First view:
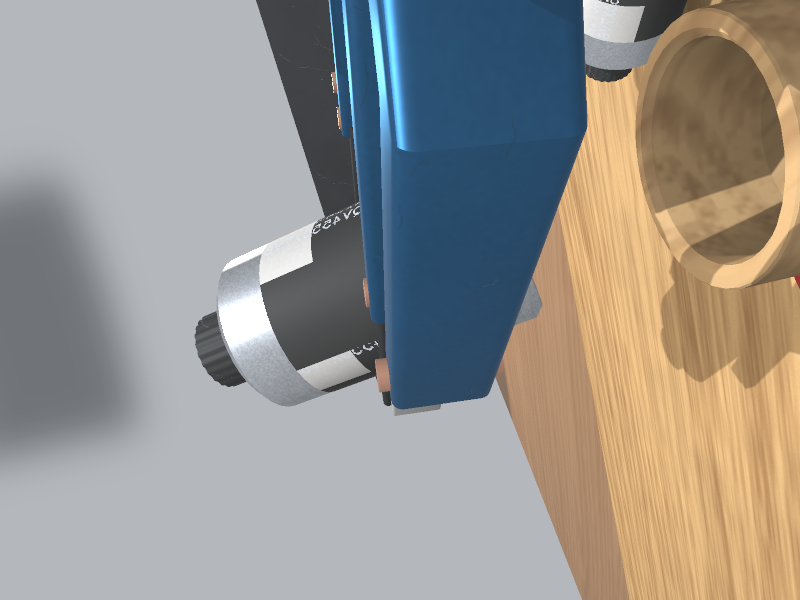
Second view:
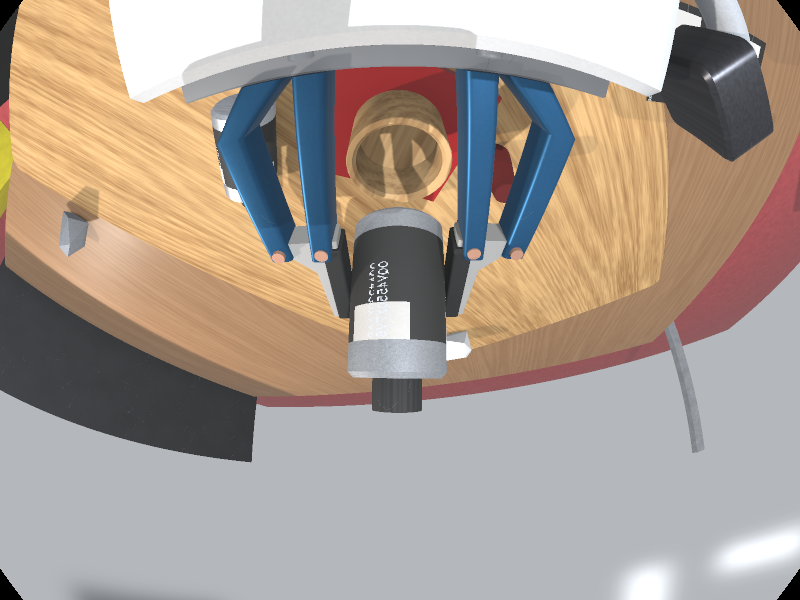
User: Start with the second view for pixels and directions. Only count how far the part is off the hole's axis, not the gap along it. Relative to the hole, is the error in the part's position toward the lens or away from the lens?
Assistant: Away from the lens

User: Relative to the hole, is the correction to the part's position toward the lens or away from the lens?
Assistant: Toward the lens

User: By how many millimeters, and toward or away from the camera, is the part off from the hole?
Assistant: 8.3 mm away from the camera.

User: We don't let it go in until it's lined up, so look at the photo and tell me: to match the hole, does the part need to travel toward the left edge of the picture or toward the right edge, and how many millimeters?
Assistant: Toward the right edge, 1.2 mm

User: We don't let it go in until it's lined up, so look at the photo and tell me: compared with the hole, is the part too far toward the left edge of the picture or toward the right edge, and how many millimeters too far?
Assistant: Toward the left edge, 1.2 mm

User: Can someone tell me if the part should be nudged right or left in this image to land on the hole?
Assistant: It should be nudged right.

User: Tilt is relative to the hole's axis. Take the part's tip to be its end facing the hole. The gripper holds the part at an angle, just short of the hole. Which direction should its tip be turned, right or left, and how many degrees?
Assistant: Left, 2 degrees

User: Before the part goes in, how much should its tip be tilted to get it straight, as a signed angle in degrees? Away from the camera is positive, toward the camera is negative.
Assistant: +15°

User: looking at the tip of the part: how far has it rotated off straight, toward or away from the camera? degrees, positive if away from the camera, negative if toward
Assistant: -15°

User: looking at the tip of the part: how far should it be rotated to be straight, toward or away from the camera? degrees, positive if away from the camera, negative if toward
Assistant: +15°
